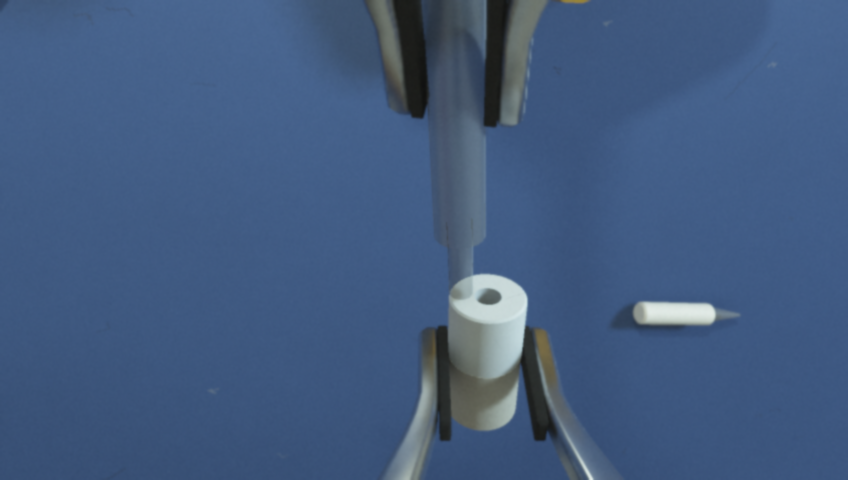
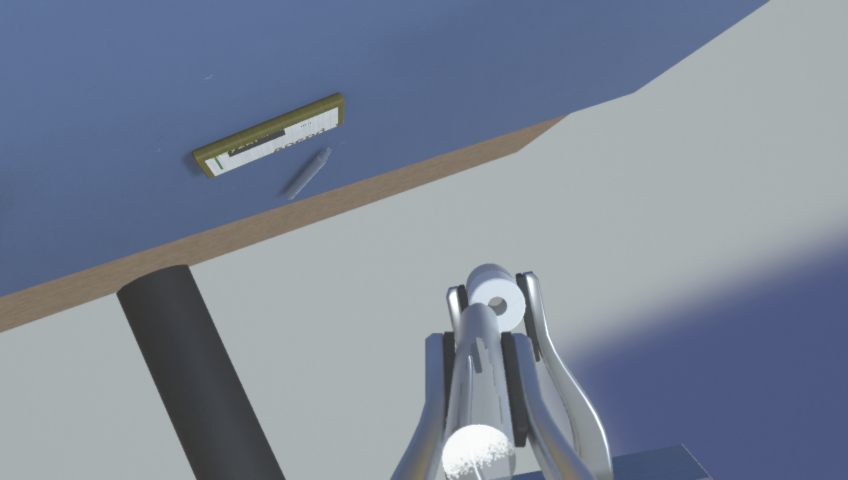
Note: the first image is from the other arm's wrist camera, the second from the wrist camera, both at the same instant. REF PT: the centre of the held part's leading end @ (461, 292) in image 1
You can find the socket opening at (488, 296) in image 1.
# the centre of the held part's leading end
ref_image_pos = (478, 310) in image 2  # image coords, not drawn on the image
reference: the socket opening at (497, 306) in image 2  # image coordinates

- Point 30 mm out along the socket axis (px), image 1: (498, 150)
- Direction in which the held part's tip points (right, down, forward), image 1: [0.05, 0.84, 0.54]
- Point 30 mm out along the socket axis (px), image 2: (508, 335)
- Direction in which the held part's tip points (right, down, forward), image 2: [0.08, -0.10, 0.99]
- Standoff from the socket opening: 1 mm
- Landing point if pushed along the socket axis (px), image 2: (478, 309)
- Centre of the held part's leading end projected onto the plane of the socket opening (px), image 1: (461, 296)
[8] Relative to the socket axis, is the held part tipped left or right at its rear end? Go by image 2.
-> Left
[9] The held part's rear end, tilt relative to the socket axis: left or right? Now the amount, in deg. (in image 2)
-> Left, 3 degrees
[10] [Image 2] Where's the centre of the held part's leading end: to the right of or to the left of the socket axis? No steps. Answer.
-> Left
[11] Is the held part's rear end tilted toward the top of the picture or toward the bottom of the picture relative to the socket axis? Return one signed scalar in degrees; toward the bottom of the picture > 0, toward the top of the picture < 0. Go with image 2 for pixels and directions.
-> 0
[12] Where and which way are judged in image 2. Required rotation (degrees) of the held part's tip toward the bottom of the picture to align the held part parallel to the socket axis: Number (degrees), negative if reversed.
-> 0
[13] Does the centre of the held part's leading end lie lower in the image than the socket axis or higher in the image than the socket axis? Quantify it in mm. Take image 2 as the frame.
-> Lower, 1 mm
